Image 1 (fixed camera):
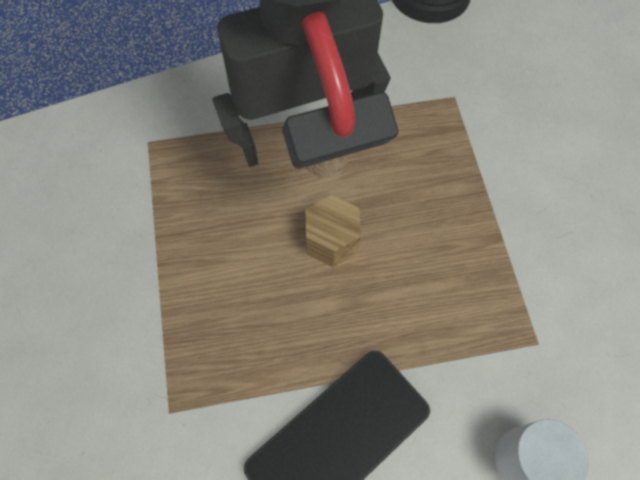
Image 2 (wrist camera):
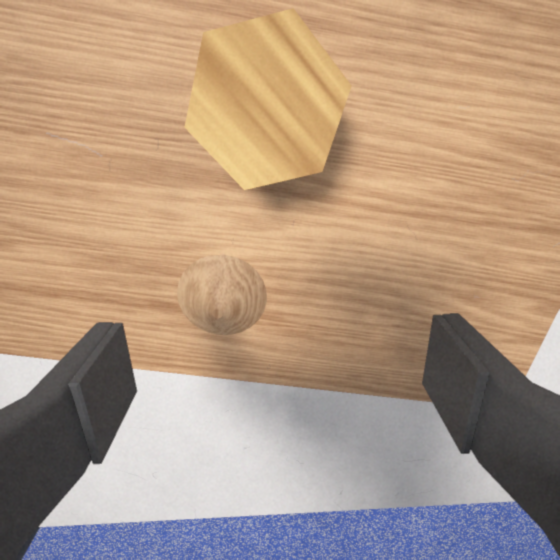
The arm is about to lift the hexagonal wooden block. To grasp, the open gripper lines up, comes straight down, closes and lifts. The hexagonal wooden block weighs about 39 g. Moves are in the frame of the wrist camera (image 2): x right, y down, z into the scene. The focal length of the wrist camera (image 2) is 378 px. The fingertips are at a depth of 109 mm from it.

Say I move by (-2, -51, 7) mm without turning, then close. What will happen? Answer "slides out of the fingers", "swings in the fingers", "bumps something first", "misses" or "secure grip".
misses

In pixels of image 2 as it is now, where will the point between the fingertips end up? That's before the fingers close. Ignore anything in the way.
(272, 184)
